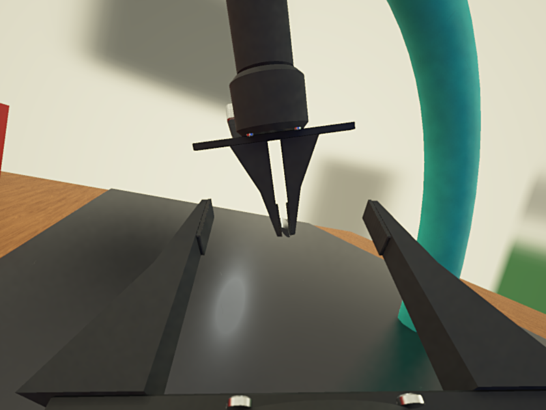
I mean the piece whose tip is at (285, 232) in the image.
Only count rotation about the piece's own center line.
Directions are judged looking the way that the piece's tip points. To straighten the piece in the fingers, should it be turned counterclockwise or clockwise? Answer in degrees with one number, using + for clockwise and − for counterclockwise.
-31

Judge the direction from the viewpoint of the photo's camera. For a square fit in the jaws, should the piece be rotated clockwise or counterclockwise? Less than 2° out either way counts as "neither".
clockwise

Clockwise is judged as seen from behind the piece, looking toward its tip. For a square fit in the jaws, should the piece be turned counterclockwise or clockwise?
counterclockwise

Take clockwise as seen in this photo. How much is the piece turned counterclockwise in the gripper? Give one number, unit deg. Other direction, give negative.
31

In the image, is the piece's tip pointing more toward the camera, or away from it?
toward
